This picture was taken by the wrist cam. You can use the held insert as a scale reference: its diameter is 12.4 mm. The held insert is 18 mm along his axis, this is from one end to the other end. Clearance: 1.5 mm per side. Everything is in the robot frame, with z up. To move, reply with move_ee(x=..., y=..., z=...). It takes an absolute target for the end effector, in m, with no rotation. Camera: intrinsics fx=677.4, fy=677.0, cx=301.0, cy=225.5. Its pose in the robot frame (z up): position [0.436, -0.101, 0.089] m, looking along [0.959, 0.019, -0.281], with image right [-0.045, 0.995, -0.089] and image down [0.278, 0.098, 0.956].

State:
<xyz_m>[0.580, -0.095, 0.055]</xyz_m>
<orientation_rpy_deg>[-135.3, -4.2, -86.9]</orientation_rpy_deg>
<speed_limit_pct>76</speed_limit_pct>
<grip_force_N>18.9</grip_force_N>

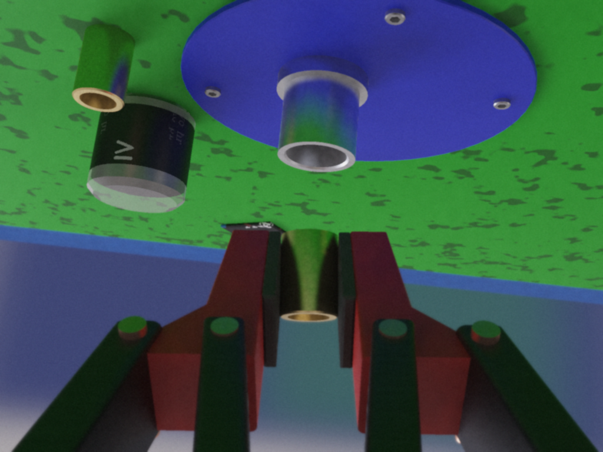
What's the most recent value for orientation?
[-135.3, -4.2, -86.9]
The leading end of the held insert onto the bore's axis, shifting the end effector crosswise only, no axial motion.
move_ee(x=0.597, y=-0.095, z=0.055)
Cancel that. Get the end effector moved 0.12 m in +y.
move_ee(x=0.580, y=0.025, z=0.055)
